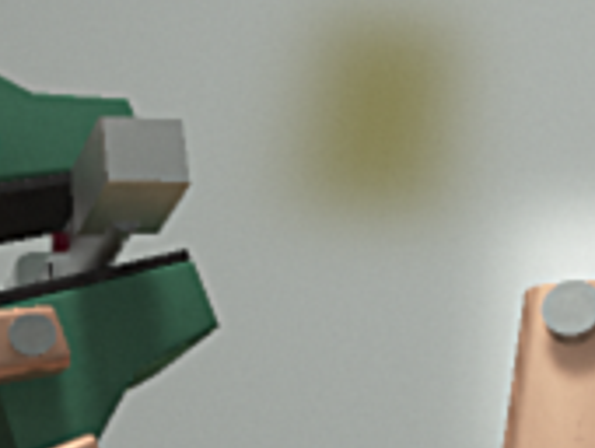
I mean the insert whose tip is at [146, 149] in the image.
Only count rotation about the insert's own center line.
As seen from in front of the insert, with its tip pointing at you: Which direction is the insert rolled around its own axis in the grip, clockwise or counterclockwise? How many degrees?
16° clockwise

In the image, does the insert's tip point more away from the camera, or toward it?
toward
